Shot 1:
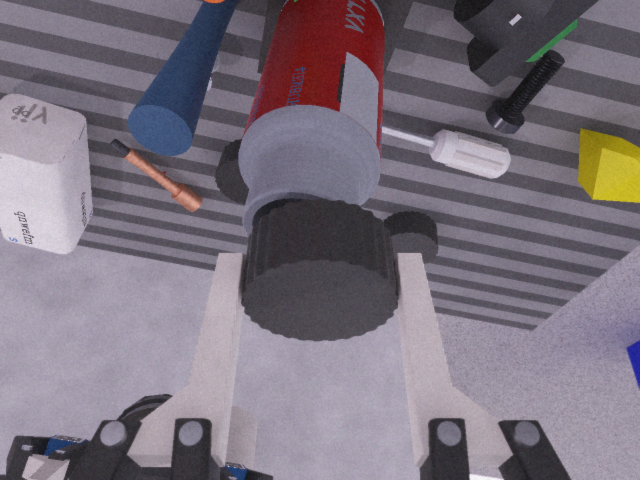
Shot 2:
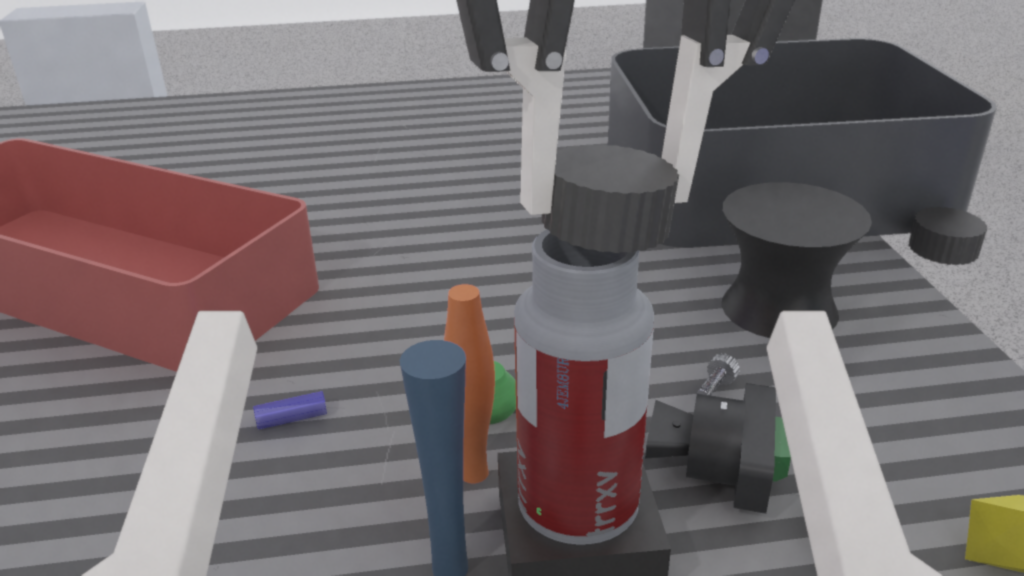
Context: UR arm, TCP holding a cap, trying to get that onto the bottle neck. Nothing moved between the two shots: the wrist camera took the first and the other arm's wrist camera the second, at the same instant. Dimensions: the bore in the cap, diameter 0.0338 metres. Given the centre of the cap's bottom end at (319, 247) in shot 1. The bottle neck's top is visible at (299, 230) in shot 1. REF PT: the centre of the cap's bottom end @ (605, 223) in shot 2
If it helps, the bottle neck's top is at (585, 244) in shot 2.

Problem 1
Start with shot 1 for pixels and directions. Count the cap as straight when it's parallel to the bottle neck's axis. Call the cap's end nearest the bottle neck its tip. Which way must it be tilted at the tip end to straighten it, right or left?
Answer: right
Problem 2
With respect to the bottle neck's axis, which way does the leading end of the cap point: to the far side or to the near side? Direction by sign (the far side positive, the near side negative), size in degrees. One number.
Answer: 1
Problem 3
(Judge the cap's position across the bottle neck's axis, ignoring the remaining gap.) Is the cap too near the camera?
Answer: Yes
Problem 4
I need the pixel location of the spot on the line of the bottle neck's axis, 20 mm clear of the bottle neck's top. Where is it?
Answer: (289, 290)
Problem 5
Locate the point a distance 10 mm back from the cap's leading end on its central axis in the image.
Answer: (319, 277)
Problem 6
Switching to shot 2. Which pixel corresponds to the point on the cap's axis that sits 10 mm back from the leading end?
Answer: (609, 193)
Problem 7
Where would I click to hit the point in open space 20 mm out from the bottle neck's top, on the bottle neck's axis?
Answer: (587, 185)
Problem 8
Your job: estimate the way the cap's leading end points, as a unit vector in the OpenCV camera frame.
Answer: [-0.07, 0.87, 0.48]
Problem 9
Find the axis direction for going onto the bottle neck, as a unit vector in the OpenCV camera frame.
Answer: [0.02, 0.85, 0.53]
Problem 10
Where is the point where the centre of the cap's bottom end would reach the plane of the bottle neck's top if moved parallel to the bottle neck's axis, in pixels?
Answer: (604, 240)
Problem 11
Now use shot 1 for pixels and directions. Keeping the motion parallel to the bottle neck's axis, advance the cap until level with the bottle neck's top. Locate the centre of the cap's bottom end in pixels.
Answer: (322, 231)
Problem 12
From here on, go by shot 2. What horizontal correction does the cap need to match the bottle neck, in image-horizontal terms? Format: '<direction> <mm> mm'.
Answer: left 5.8 mm
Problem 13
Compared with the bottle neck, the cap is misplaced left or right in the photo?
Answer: Right
